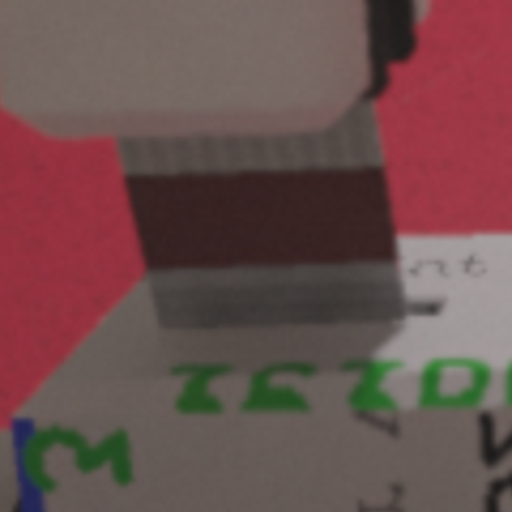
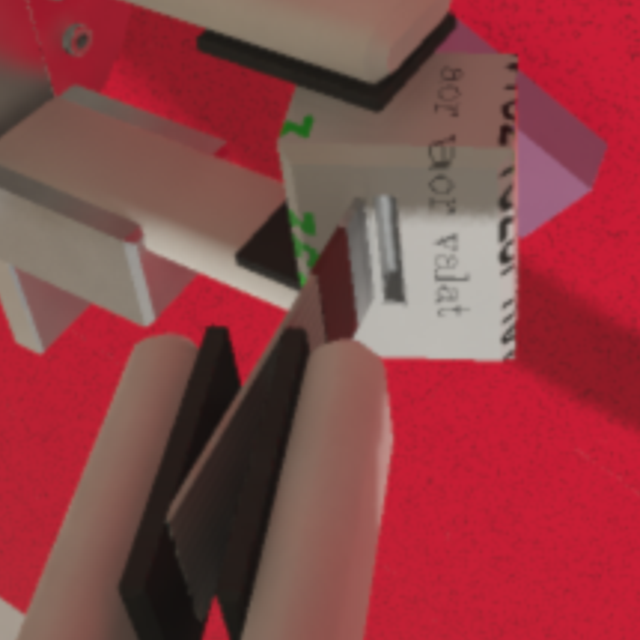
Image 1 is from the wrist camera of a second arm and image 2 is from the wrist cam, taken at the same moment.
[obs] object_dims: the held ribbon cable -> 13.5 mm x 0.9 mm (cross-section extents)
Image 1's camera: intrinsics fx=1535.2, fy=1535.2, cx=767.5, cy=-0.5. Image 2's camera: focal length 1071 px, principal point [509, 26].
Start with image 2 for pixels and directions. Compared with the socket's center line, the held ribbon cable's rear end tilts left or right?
Left

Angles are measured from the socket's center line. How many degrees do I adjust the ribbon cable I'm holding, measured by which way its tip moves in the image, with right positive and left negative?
-14°

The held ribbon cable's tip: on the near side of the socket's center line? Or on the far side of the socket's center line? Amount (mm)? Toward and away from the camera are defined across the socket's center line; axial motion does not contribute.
0 mm

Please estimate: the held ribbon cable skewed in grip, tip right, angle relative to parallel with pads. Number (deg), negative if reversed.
14

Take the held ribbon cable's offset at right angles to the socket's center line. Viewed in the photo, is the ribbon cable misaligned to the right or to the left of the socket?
Left
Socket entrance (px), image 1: [311, 308]
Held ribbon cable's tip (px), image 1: [285, 319]
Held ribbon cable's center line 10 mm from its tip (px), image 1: [254, 168]
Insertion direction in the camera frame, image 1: [0.01, 0.98, 0.22]
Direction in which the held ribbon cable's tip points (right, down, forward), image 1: [0.02, 0.89, 0.45]
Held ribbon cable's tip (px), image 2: [364, 249]
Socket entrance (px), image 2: [389, 253]
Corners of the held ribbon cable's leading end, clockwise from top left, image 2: [354, 197], [364, 199], [374, 297], [365, 295]
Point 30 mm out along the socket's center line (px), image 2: [335, 548]
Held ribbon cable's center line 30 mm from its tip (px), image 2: [208, 527]
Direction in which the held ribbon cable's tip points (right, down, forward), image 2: [0.29, -0.54, 0.79]
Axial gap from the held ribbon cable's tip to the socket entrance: 0 mm
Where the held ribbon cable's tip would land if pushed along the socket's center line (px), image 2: [365, 246]
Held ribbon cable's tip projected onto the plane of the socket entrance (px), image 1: [285, 325]

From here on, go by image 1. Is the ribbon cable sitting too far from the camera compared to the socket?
No

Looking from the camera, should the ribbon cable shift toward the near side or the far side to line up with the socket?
Far side
